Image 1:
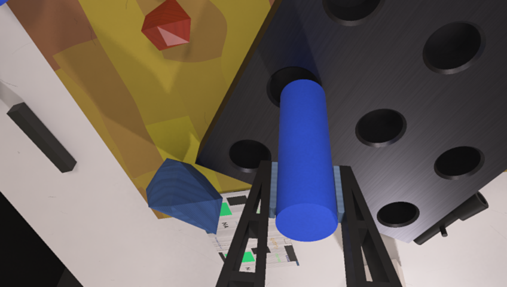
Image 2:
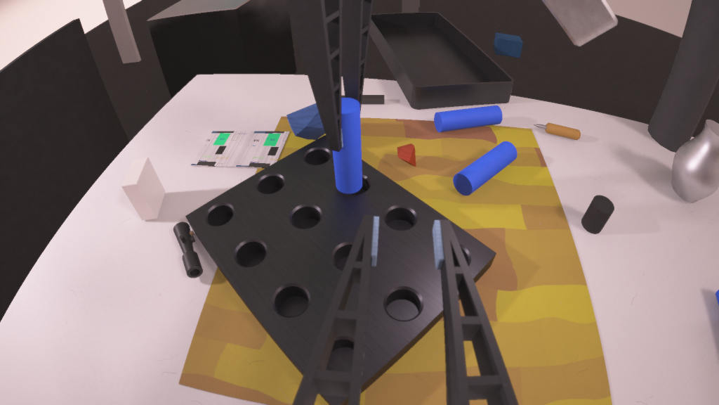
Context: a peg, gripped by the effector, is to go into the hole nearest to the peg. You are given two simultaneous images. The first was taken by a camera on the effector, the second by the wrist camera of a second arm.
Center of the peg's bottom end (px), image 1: [302, 98]
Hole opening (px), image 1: [292, 89]
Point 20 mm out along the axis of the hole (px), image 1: [292, 117]
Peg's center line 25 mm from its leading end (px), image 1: [303, 135]
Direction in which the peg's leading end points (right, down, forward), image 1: [0.07, -0.66, 0.74]
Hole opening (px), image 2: [355, 183]
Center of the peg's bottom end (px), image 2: [349, 184]
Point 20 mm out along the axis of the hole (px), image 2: [354, 163]
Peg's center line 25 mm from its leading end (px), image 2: [347, 158]
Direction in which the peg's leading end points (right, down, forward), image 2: [0.03, 0.69, 0.72]
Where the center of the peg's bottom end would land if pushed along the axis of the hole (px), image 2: [349, 186]
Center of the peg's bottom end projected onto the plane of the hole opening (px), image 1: [302, 95]

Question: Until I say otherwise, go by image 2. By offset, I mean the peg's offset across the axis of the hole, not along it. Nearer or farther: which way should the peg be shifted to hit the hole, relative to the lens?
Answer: Farther

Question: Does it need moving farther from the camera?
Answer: Yes.

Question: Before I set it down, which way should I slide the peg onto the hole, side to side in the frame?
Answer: Right

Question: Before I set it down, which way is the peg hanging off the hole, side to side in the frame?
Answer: Left

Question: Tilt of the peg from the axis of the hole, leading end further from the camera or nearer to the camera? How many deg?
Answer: 0 degrees
